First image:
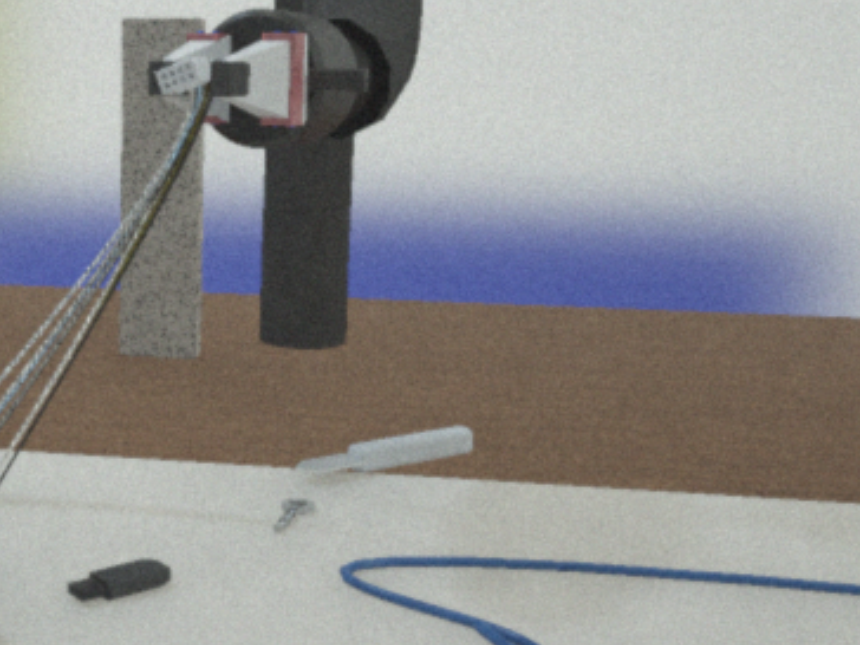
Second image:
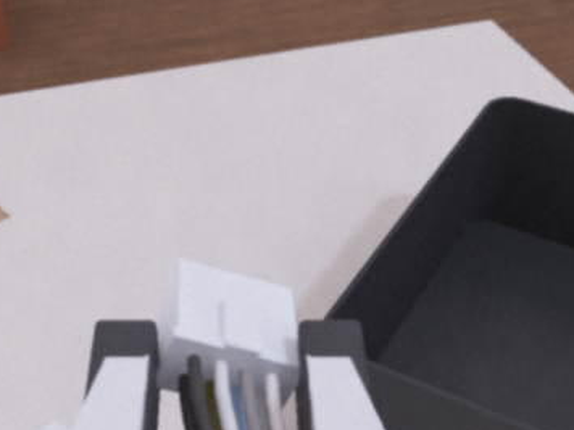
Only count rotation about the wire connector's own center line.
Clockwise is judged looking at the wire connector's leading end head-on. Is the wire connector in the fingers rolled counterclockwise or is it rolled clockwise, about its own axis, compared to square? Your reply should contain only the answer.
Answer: counterclockwise

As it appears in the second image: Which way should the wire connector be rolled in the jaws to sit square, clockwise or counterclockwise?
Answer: counterclockwise
